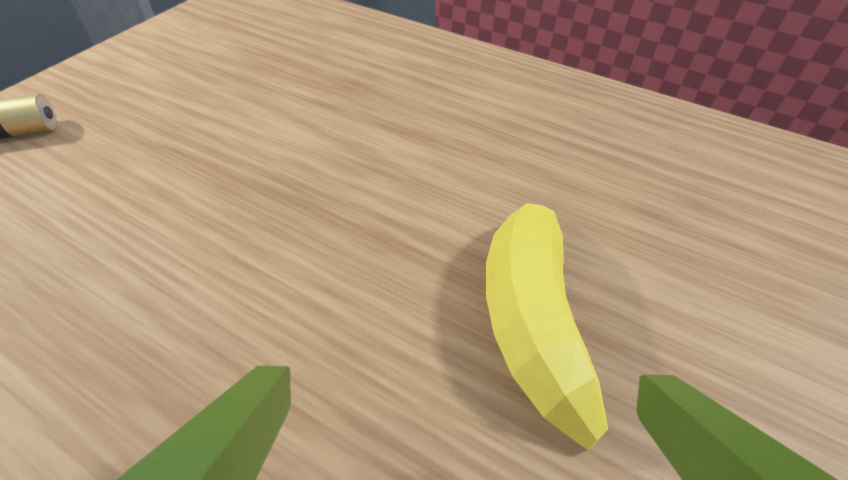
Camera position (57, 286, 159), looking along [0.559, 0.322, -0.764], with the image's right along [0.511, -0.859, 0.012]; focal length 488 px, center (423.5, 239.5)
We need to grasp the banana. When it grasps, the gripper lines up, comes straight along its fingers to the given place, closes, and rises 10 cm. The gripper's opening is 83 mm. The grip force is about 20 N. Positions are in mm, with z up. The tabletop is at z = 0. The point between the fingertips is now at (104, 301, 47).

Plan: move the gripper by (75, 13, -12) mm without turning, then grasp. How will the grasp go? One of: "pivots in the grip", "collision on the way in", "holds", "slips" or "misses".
misses

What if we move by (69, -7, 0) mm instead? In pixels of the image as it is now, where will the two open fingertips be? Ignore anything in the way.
(454, 214) and (720, 220)

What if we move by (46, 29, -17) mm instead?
(325, 252) and (570, 257)

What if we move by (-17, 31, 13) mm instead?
(120, 355) and (497, 364)
